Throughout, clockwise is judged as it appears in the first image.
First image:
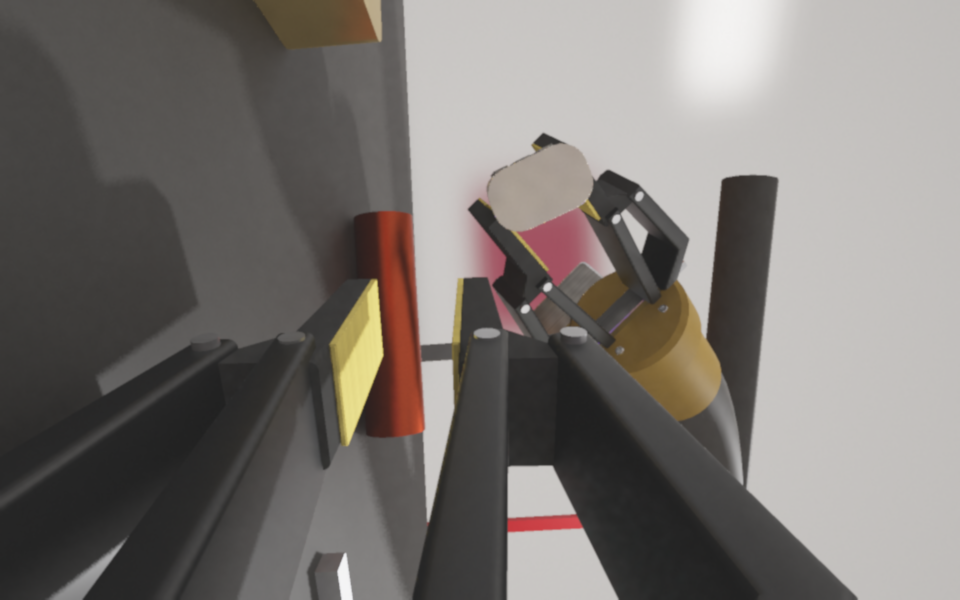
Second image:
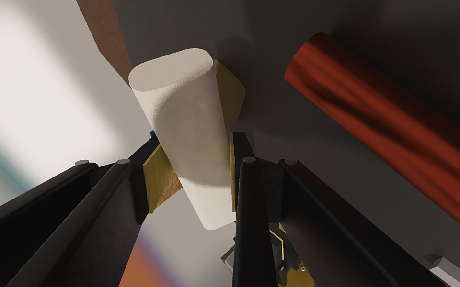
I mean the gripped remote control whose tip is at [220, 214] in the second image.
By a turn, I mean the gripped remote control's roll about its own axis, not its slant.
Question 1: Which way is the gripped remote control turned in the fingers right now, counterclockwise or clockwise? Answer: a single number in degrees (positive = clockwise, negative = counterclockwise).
+20

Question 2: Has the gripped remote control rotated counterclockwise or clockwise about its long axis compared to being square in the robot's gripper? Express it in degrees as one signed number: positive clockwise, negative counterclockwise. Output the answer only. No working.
+20

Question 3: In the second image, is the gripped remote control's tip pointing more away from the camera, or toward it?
away
